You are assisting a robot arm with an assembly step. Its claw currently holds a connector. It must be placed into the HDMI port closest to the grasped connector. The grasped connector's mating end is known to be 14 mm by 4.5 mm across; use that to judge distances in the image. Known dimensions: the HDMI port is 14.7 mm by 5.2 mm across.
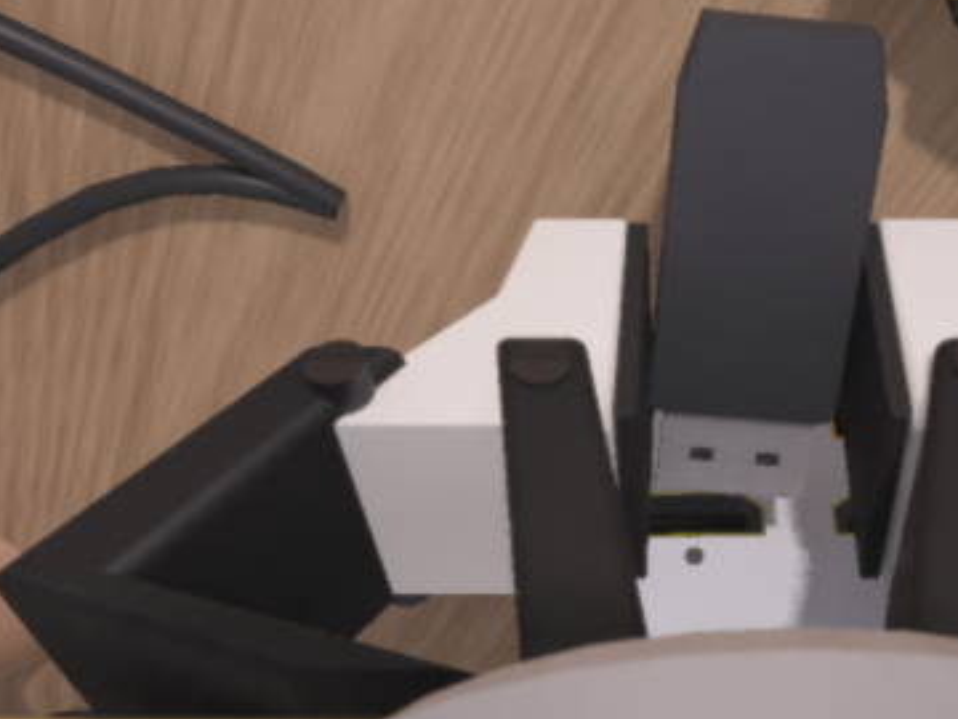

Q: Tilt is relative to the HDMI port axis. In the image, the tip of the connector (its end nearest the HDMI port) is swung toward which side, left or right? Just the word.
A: left
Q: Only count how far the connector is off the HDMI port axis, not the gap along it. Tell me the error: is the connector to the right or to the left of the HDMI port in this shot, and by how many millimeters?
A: To the right, 3.5 millimeters
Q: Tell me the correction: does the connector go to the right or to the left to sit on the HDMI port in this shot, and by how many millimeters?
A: To the left, 3.5 millimeters
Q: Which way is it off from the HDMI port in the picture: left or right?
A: Right
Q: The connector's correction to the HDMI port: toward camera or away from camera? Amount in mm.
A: Away from camera, 5.0 mm.
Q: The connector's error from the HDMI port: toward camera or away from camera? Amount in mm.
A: Toward camera, 5.0 mm.
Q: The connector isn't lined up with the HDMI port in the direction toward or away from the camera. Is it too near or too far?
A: Too near
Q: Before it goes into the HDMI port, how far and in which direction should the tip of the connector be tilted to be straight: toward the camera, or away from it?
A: 19.7° away from the camera
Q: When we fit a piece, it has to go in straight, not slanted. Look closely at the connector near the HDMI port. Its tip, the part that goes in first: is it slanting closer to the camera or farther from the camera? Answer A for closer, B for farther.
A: A
